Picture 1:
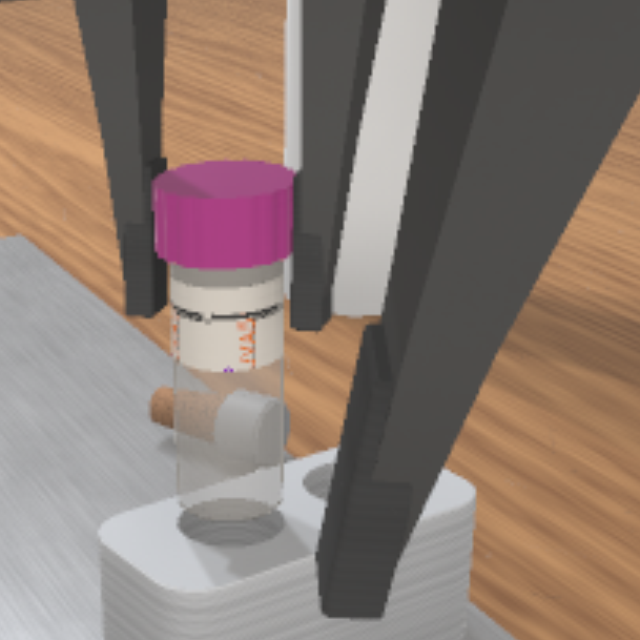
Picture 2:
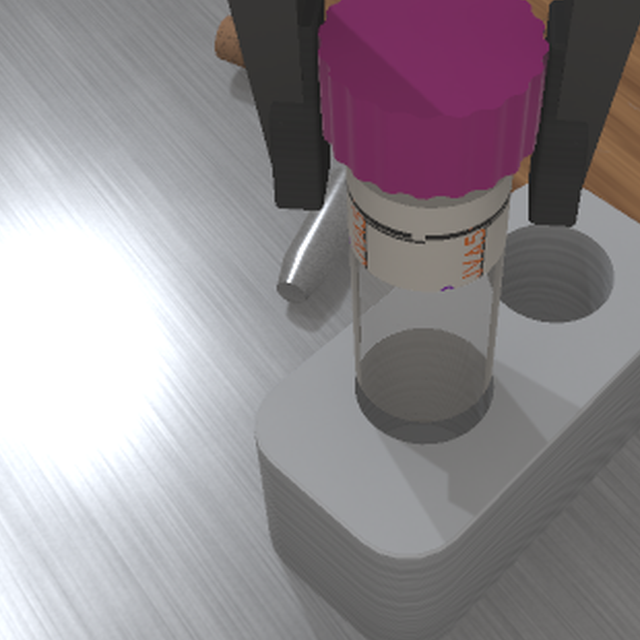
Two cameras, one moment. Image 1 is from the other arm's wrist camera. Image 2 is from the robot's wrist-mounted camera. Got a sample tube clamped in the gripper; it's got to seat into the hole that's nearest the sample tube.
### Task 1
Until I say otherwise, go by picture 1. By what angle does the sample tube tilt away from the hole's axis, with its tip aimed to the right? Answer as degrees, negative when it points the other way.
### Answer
1
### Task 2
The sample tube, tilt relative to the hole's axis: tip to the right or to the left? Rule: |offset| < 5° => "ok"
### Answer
ok
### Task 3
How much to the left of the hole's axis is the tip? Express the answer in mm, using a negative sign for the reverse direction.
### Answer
0.2
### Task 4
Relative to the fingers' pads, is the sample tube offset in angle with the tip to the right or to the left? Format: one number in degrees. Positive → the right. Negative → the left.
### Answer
0
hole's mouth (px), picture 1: (231, 521)
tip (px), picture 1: (230, 501)
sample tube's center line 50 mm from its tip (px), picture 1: (226, 259)
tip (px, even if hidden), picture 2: (424, 366)
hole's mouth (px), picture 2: (424, 384)
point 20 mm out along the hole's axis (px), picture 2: (428, 305)
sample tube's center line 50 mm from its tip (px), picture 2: (430, 133)
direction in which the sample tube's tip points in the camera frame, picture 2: [-0.05, 0.66, 0.75]
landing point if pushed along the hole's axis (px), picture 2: (423, 383)
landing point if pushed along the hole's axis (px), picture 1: (230, 521)
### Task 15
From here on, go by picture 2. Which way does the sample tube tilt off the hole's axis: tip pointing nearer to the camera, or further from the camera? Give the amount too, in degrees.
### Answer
0°
